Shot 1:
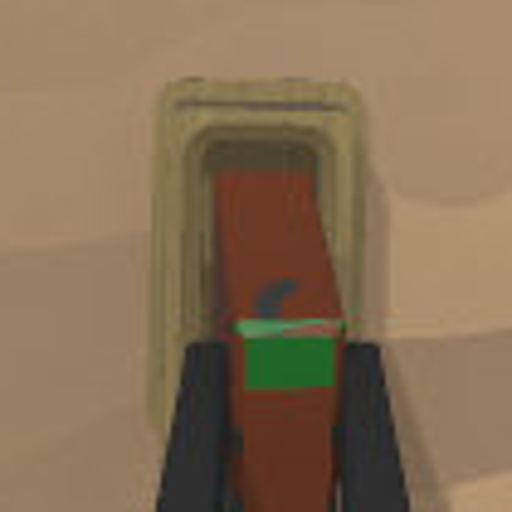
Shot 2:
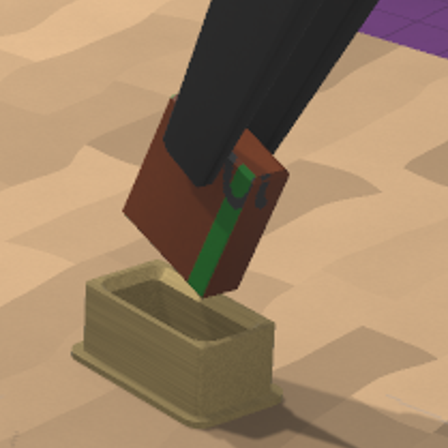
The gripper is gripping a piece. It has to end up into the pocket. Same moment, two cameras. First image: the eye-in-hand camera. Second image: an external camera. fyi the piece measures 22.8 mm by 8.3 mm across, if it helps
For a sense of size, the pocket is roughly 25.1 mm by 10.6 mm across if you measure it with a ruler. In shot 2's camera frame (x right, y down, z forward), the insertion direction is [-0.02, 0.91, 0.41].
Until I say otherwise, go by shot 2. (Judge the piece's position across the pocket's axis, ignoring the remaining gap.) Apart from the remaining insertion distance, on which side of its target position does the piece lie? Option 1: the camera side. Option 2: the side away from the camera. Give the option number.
2
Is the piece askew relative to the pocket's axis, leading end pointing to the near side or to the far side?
far side
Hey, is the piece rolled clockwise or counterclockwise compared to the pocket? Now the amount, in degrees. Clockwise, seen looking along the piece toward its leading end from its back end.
2° counterclockwise
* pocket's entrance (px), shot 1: [258, 279]
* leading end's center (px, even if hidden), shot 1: [259, 283]
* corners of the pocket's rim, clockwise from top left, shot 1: [203, 141], [320, 144], [313, 417], [196, 415]
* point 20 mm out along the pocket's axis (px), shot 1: [261, 315]
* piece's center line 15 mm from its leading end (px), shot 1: [274, 375]
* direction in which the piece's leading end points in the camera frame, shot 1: [-0.09, -0.39, 0.92]
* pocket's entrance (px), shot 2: [179, 303]
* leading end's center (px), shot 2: [178, 253]
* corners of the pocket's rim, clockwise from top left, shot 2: [107, 284], [156, 268], [253, 322], [203, 338]
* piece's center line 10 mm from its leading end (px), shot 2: [197, 208]
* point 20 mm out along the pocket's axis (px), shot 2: [184, 193]
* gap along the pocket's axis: 8.8 mm
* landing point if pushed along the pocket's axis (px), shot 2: [175, 301]
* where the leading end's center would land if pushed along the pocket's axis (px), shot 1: [258, 269]
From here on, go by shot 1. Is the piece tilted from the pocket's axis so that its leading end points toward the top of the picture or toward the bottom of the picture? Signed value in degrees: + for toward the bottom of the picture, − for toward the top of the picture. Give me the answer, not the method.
-21
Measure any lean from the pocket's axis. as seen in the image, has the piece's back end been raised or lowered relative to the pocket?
it's been lowered.
